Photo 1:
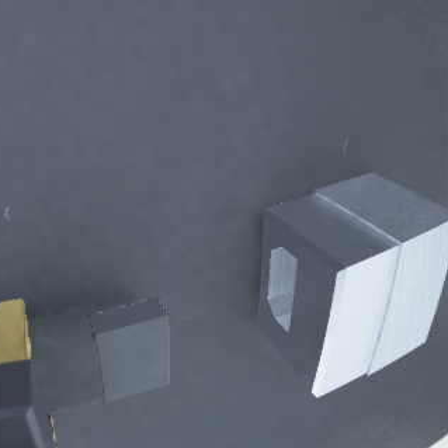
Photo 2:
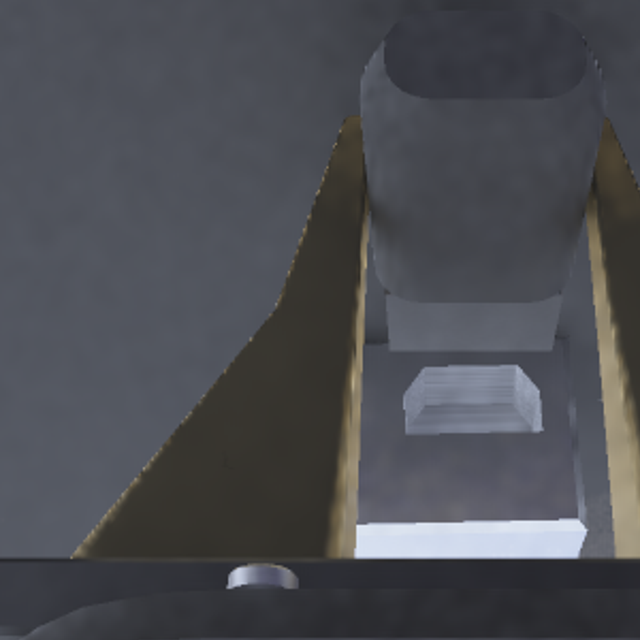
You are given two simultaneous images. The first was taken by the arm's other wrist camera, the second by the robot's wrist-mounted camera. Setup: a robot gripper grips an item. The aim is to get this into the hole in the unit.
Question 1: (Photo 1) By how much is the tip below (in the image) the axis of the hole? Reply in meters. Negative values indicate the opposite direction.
+0.003
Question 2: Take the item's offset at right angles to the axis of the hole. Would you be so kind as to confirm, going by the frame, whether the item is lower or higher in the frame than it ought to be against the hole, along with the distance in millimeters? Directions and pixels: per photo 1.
Lower, 3 mm
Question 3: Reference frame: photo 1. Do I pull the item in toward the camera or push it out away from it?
Push it out away from the camera, 1 mm.
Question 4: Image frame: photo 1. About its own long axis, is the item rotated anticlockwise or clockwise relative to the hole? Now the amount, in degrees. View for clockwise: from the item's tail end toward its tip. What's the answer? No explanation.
1° clockwise
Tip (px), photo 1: (161, 336)
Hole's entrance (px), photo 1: (281, 286)
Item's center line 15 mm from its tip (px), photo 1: (100, 353)
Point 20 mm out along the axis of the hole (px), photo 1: (213, 309)
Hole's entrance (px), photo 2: (472, 398)
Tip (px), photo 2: (470, 314)
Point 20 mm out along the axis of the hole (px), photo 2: (476, 345)
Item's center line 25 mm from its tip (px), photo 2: (475, 218)
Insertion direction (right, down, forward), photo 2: [0.00, 0.55, 0.84]
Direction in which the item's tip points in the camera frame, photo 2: [0.00, 0.55, 0.84]
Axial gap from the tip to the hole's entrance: 0.035 m
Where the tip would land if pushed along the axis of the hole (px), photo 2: (464, 411)
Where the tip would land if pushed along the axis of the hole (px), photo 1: (285, 295)
